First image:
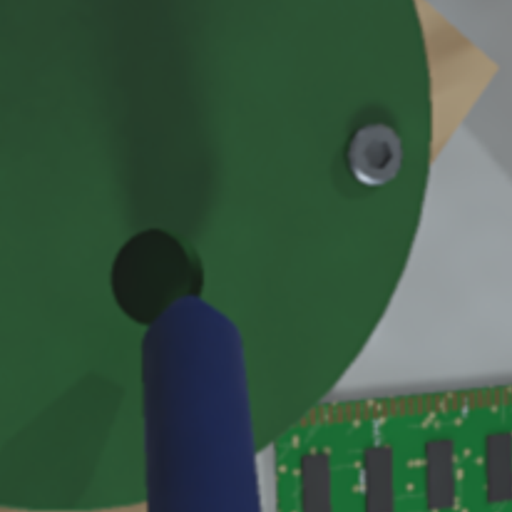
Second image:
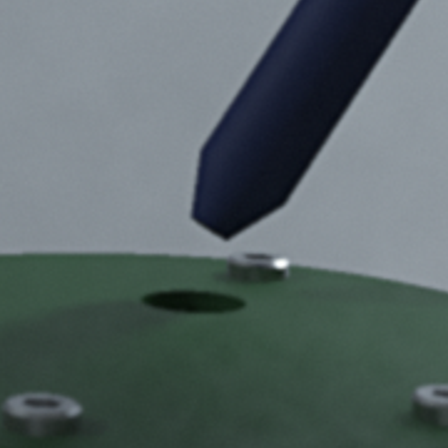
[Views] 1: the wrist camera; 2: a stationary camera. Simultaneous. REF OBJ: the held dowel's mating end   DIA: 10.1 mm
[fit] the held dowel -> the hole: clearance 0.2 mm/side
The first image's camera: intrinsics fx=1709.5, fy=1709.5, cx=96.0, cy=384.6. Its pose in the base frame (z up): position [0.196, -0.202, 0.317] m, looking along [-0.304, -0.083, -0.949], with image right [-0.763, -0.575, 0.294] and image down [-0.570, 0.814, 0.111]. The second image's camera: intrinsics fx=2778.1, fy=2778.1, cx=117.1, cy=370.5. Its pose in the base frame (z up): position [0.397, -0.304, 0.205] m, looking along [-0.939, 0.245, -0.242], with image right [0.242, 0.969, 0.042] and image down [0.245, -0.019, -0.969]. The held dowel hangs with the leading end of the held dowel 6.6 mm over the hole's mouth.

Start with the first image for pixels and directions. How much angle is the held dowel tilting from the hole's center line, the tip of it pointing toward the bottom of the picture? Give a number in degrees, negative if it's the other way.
-32.6
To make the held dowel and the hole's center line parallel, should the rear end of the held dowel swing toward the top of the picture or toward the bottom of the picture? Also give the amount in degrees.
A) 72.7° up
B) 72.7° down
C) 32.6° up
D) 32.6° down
C
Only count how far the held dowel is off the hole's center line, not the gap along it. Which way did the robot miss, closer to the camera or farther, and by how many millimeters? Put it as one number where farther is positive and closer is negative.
+2 mm
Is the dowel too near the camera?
No
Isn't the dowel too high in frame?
No
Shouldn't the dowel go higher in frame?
Yes
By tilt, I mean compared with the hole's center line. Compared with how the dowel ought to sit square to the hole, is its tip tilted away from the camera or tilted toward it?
Away from the camera
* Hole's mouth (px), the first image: [157, 277]
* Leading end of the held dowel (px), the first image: [189, 313]
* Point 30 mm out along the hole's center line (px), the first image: [269, 295]
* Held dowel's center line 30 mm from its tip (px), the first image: [203, 506]
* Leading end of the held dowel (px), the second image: [208, 229]
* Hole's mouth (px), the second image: [193, 301]
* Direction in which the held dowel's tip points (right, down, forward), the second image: [-0.55, 0.84, -0.03]
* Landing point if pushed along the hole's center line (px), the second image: [205, 295]
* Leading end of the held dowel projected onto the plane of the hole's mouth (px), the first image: [167, 309]
